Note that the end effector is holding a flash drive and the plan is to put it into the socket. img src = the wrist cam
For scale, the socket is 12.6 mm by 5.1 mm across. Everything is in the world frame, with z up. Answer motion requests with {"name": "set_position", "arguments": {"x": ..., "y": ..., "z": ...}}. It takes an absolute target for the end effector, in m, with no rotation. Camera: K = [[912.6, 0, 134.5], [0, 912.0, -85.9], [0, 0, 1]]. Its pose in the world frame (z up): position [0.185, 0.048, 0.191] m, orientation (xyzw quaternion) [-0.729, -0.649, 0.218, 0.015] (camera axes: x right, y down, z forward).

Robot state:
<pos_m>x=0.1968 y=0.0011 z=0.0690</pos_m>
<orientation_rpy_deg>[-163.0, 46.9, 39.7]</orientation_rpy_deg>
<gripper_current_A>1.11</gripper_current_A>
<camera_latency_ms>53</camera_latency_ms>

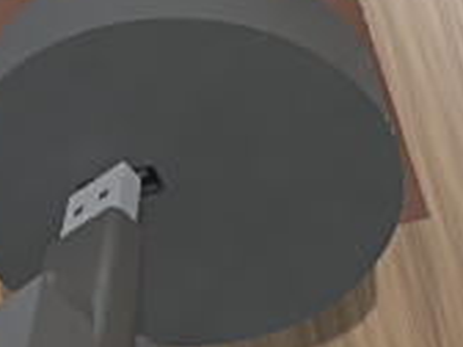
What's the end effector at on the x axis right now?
0.1968

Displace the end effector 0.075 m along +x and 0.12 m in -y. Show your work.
Now at x=0.1968 y=0.0011 z=0.0690
Move by x=0.0750 y=-0.1200 z=0.0000
x: 0.1968 + 0.0750 = 0.2718
y: 0.0011 - 0.1200 = -0.1189
z: 0.0690 + 0.0000 = 0.0690
=> {"name": "set_position", "arguments": {"x": 0.2718, "y": -0.1189, "z": 0.0690}}

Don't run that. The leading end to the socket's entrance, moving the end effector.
{"name": "set_position", "arguments": {"x": 0.1968, "y": 0.0033, "z": 0.0677}}
